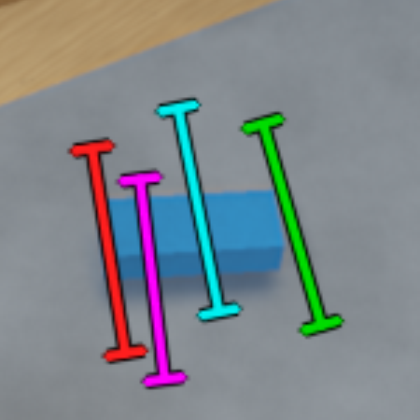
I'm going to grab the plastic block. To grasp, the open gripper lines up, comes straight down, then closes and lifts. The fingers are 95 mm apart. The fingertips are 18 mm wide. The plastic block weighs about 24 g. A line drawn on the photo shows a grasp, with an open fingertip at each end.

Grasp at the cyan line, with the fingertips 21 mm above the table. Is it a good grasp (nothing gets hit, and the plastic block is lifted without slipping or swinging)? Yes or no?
No
